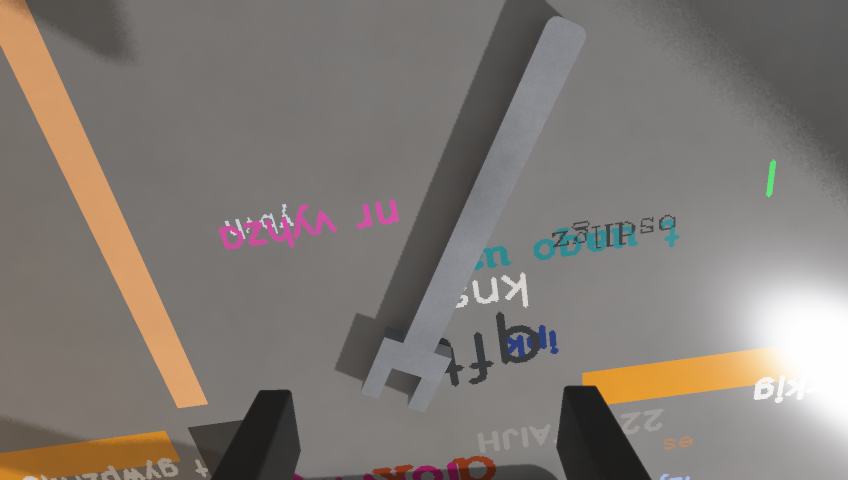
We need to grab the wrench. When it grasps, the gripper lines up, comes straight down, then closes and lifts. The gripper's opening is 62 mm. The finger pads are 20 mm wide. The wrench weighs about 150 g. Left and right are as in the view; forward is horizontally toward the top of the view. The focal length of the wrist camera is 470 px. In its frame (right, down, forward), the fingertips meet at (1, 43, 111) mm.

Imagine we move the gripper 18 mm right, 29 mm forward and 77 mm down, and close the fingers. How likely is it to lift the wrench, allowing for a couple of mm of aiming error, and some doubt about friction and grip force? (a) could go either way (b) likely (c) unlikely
a

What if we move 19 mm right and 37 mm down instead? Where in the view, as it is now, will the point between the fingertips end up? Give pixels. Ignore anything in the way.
(489, 329)

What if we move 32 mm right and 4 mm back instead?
(561, 433)
